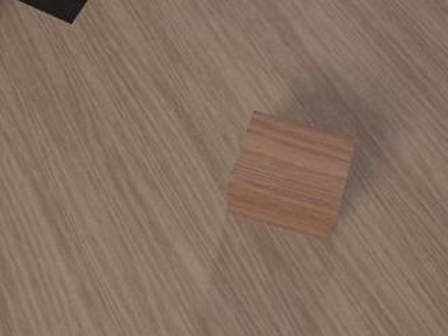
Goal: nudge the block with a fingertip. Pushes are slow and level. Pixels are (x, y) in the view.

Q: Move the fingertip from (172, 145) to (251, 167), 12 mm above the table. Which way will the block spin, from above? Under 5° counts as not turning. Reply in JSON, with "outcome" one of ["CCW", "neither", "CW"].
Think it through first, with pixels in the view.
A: In the view, it goes mostly right.
The center of mass is at (289, 176).
The push's line passes through the center of mass.
Pushing right, through the center of mass, slides it with almost no turn.
Answer: {"outcome": "neither"}
